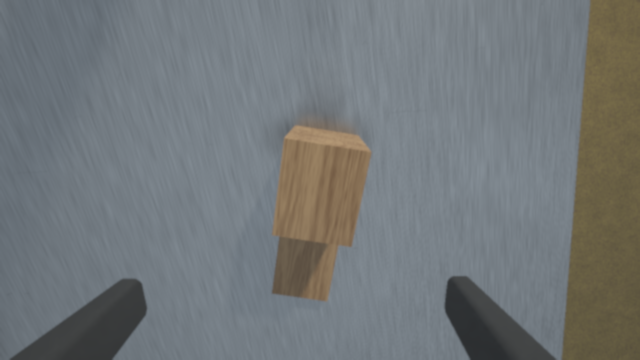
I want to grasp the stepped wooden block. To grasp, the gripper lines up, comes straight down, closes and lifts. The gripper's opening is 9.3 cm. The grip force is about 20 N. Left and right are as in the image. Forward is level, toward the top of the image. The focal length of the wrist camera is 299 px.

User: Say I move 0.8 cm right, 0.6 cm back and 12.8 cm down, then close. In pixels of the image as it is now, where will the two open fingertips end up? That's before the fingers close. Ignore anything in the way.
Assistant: (258, 188) and (387, 187)

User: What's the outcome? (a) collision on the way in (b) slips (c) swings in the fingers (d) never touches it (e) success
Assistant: e

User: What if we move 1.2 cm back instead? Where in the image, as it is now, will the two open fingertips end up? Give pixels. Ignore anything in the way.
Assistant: (150, 327) and (441, 326)

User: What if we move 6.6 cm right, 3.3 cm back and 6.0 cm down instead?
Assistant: (343, 275) and (519, 274)
